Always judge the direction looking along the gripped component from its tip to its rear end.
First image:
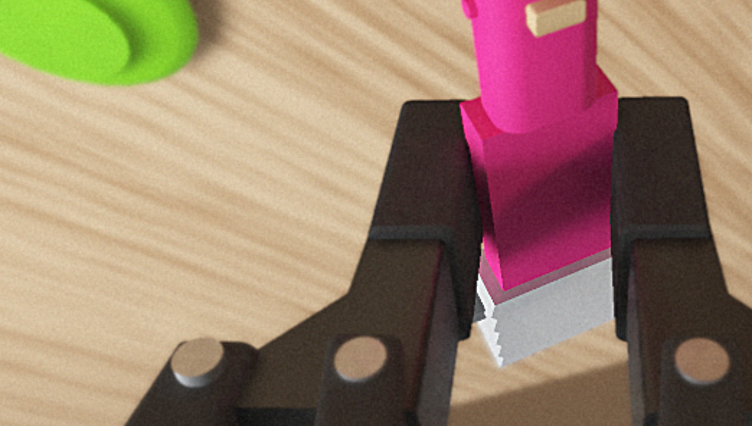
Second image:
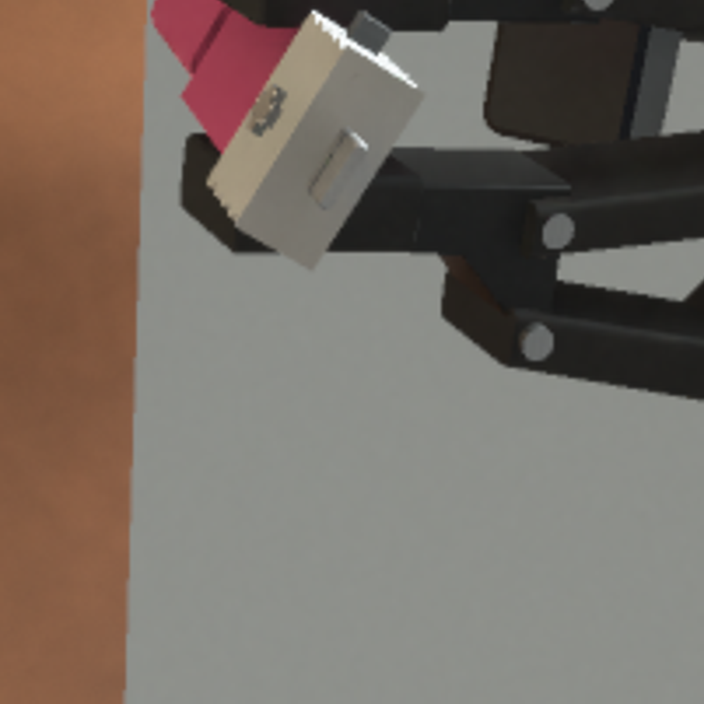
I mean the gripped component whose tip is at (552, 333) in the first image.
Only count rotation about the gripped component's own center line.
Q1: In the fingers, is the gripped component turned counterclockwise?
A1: No
